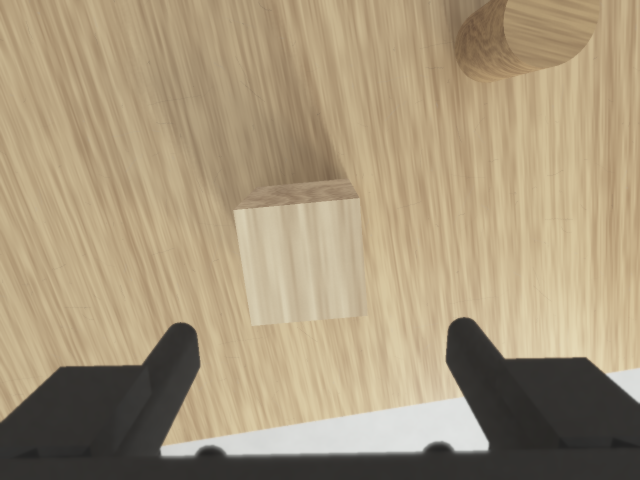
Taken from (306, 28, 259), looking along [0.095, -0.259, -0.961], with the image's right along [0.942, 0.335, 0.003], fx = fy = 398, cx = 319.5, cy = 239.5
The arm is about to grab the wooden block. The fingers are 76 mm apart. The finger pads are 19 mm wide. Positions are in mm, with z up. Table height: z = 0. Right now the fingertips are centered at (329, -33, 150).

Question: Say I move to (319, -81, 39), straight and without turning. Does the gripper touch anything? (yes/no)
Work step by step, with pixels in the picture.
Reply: Path of the gripper's tip: (322, 344) to (280, 309)
Height above the table: 150 mm to 39 mm
After 84 mm, a finger hits the wooden block at (366, 302).
Answer: yes
